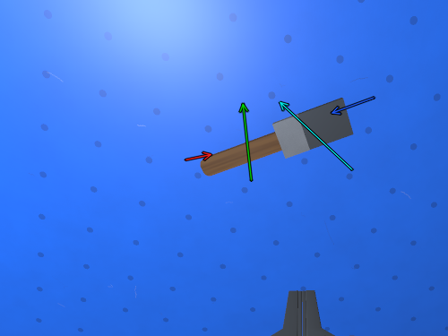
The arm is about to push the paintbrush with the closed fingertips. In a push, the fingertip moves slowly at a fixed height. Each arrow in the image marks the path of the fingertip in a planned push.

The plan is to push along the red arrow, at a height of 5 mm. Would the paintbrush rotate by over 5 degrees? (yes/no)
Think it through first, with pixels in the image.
The push goes from (185, 159) to (210, 154).
In the image, it goes mostly right.
The center of mass is at (282, 139).
The push's line passes through the center of mass.
Pushing right, through the center of mass, slides it with almost no turn.
Answer: no
